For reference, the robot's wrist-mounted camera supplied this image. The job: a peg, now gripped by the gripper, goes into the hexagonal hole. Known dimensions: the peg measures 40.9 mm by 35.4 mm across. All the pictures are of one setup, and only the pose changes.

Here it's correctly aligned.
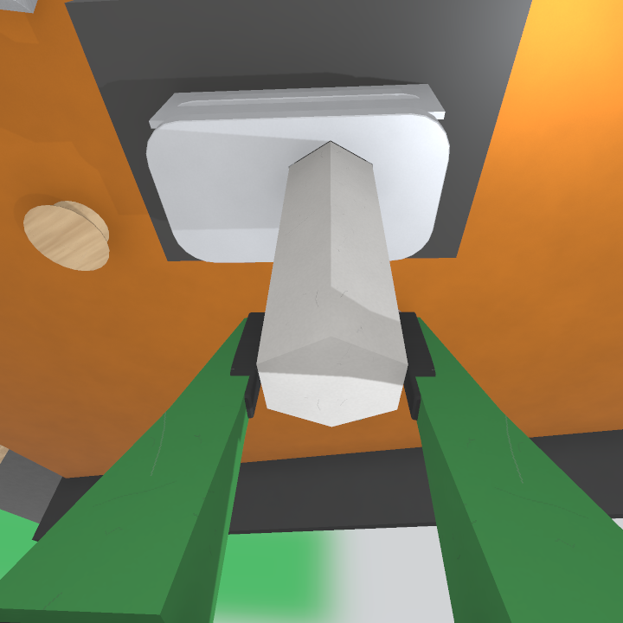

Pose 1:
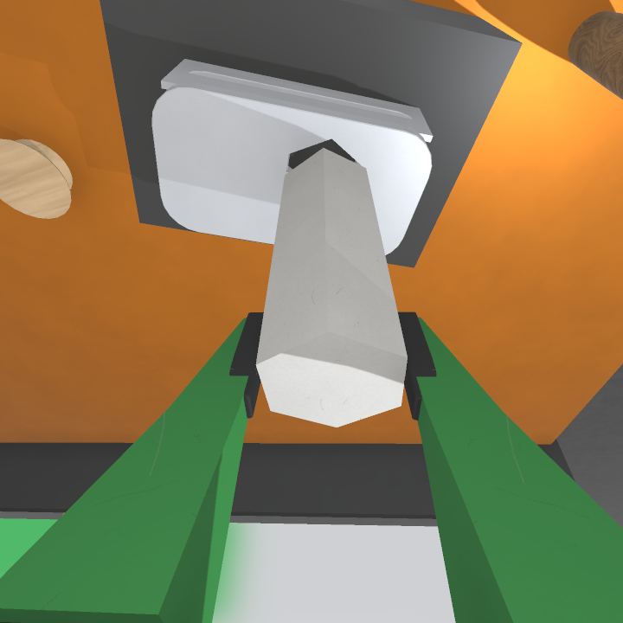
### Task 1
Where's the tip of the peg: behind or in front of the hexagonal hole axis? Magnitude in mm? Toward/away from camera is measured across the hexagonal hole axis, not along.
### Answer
In front, 2.3 mm
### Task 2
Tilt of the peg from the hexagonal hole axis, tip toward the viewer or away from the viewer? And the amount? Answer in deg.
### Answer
Away, 2°
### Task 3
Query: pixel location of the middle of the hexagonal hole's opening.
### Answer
[322, 181]
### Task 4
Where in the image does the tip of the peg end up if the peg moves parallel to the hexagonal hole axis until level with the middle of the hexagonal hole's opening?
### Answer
[326, 177]
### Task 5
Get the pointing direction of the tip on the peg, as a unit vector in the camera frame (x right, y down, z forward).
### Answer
[0.01, -0.69, 0.72]

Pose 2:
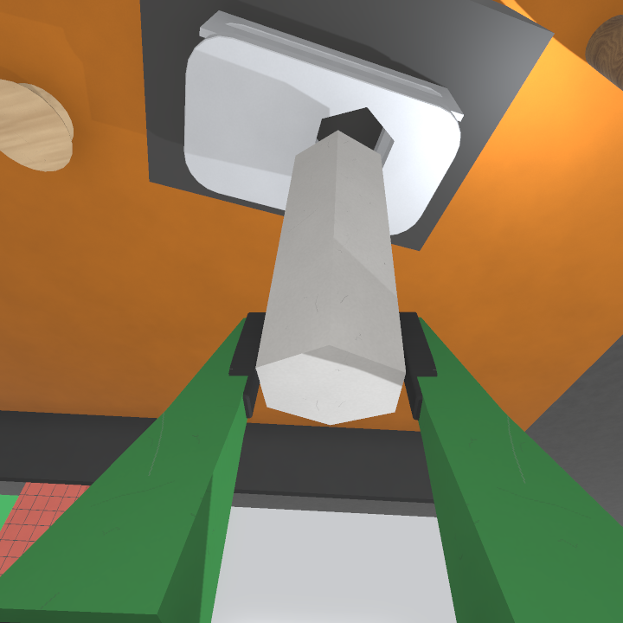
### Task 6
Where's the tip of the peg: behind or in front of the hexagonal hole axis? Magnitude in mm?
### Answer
In front, 1.3 mm
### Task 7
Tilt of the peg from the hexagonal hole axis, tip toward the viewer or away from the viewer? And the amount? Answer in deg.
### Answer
Toward, 2°
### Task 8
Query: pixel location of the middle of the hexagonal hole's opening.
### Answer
[351, 151]
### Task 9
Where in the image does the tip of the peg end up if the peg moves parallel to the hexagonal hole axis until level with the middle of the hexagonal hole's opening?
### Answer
[337, 150]
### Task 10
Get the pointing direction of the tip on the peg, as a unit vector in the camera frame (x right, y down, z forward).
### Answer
[0.06, -0.76, 0.65]

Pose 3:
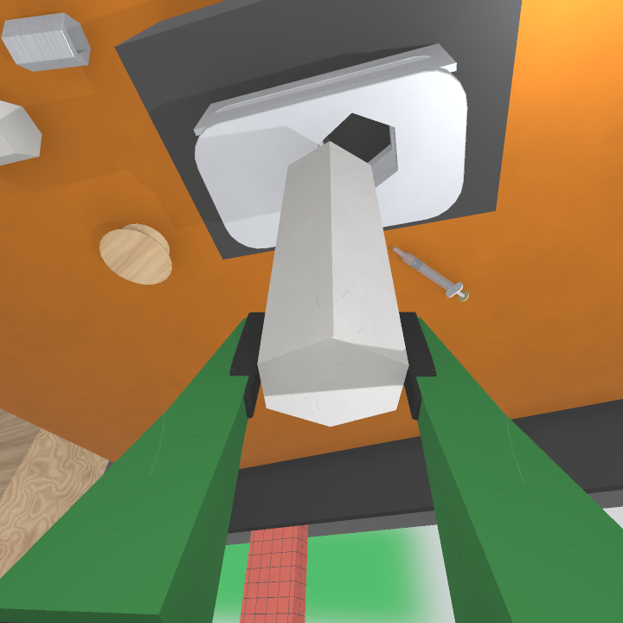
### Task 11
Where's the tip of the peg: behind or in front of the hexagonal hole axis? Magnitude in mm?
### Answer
Behind, 1.5 mm
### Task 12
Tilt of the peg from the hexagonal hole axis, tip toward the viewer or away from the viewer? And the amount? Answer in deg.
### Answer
0°
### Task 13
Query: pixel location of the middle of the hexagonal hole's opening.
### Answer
[358, 158]
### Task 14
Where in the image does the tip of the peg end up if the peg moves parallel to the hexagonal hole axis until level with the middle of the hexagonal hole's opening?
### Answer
[329, 164]
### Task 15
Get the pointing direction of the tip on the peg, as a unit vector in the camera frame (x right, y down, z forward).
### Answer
[0.03, -0.72, 0.69]

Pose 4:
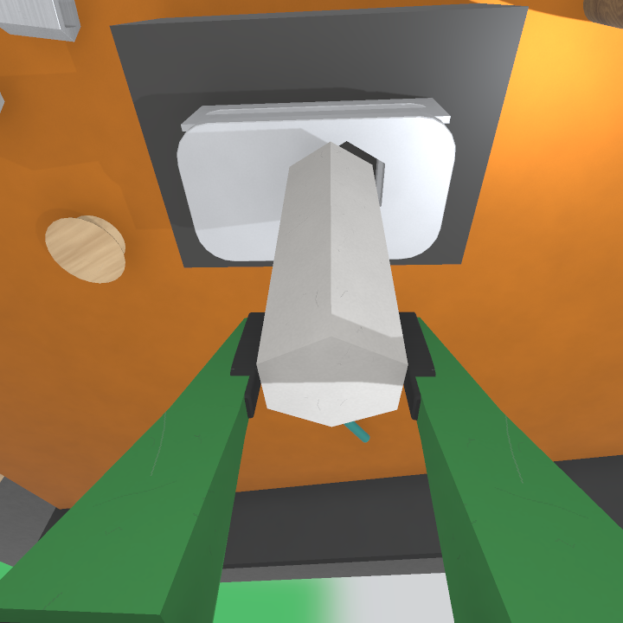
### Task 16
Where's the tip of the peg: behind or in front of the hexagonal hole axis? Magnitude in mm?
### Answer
In front, 5.4 mm
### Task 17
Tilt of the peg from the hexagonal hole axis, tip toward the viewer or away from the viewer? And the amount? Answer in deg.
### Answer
Toward, 5°
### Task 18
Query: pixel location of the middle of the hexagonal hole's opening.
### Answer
[345, 186]
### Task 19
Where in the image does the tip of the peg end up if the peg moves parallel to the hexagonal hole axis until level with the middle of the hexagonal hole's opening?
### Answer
[330, 176]
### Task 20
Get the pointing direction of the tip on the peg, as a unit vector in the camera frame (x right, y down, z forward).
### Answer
[0.03, -0.72, 0.70]
